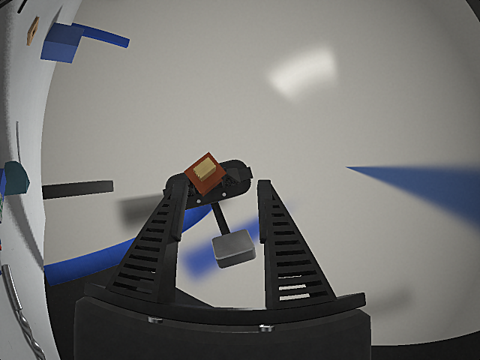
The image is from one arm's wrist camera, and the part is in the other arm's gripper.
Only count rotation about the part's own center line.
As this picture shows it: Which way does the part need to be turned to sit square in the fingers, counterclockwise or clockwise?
Clockwise
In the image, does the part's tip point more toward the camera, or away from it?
Toward
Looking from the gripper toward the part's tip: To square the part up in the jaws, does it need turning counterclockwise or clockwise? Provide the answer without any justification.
Counterclockwise
